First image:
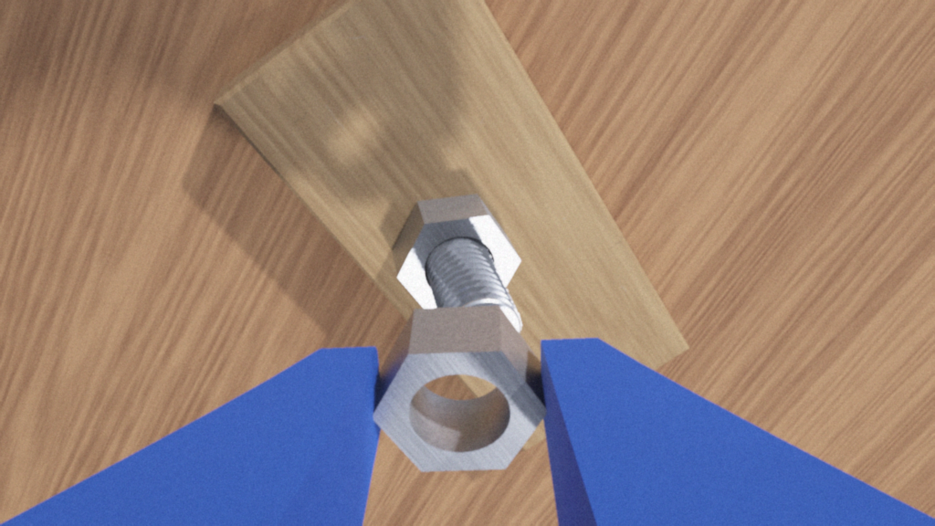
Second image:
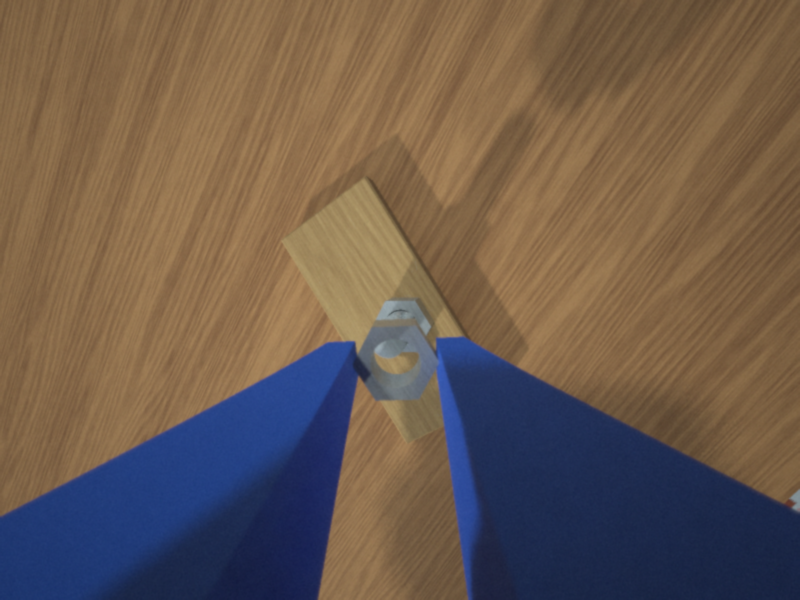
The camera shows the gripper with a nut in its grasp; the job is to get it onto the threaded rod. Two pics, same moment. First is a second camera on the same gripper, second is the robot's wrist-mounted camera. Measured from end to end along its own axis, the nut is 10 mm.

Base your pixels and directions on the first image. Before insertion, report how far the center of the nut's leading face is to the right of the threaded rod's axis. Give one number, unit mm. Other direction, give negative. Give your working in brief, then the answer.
Leading end at (460, 364), threaded rod at (484, 333)
Gap along the axis ≈ 8.2 mm
Pushed straight on, it lands at (450, 331)
Its miss has a component of 31.2 px to the left
Scale that way ≈ 6.69 px/mm
Offset = 31.2 / 6.69 = 4.7 mm
So: -4.7
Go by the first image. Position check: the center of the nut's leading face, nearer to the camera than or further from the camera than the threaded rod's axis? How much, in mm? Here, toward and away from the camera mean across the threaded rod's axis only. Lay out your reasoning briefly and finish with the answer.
The first image: leading end at (460, 364), threaded rod at (484, 333)
The second image: leading end at (396, 352), threaded rod at (386, 340)
Let g be the gap along the axis, d the offset away from the first image's camera, and s the offset to the right in the first image
s ≈ -4.7 mm
In the first image it looks 2.9 mm out along the axis: 0.59 g + 0.81 d + 0.03 s = 2.9
In the second image it looks 0.3 mm out along the axis: 0.36 g - 0.48 d + 0.8 s = 0.3
Solving: g = 8.3 mm, d = -2.3 mm
So: nearer, 2.3 mm
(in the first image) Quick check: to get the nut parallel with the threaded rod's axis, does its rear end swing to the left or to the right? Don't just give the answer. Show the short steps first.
Leading end at (460, 364)
10 mm back along its center line: (459, 413)
If it were straight, that would be at (475, 411)
The difference has a component of 15.3 px to the left
At about 7.99 px/mm, that's 15.3 / 7.99 = 1.9 mm
Its rear end leans asin(1.9 / 10) = 11° that way, so its leading end points to the right
So: right
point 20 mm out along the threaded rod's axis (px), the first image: (517, 422)
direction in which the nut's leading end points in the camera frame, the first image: [0.01, -0.49, 0.87]
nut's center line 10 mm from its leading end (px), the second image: (395, 363)
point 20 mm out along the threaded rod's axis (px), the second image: (366, 361)
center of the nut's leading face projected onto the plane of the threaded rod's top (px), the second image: (402, 344)
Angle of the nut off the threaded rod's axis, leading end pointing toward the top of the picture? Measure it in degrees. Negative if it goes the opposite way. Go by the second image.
-1
